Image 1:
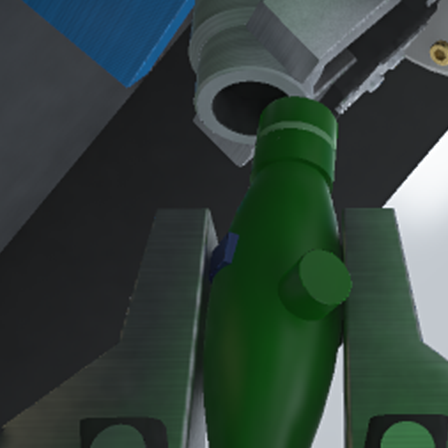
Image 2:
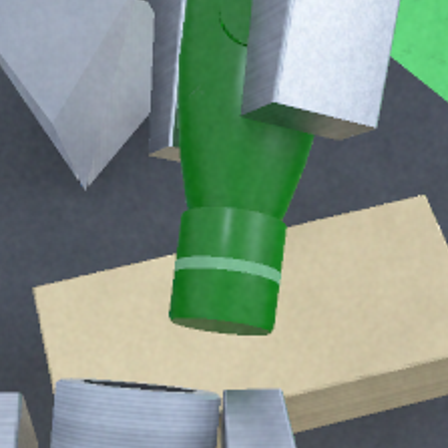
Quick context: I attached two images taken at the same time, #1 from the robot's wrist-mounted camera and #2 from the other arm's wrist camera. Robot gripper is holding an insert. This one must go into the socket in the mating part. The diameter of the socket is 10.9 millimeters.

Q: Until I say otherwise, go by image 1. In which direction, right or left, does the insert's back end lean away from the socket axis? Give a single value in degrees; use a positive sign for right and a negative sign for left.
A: -4
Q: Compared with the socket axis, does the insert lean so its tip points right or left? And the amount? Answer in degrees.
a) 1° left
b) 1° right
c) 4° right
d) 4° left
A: c
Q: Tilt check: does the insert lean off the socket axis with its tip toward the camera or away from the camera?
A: Away
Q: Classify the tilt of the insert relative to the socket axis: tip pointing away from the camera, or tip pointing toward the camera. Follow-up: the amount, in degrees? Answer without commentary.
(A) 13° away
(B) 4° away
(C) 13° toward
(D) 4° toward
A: B
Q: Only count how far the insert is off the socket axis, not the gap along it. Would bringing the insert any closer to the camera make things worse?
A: Yes
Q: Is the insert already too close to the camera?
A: Yes
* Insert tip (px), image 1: (298, 123)
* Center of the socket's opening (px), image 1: (253, 110)
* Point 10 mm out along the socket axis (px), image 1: (250, 170)
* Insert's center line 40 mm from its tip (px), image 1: (260, 437)
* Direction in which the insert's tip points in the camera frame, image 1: [0.05, -0.82, 0.58]
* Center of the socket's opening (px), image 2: (139, 386)
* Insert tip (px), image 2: (220, 327)
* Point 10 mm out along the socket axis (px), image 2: (148, 281)
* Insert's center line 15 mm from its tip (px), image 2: (241, 165)
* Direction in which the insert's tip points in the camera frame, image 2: [-0.13, 0.99, -0.02]
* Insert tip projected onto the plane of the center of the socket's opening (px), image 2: (213, 395)
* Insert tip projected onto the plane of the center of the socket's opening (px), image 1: (299, 85)
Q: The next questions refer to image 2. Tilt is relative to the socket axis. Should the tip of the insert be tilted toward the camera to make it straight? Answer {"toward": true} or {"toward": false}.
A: {"toward": false}
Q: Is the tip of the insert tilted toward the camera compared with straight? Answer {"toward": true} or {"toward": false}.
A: {"toward": true}
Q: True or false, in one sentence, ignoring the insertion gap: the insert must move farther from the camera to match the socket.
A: True, it must move farther from the camera.
